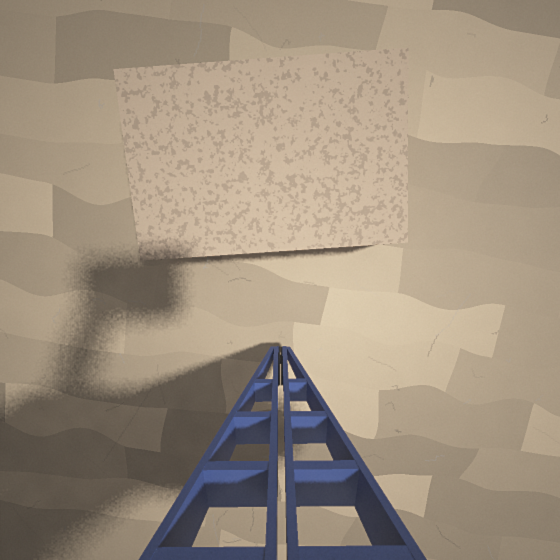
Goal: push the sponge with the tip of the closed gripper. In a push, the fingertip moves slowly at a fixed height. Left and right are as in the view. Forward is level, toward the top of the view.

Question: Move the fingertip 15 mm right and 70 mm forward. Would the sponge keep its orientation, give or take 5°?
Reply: No

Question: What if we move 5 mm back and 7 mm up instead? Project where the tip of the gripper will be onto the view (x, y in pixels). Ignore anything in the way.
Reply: (280, 368)
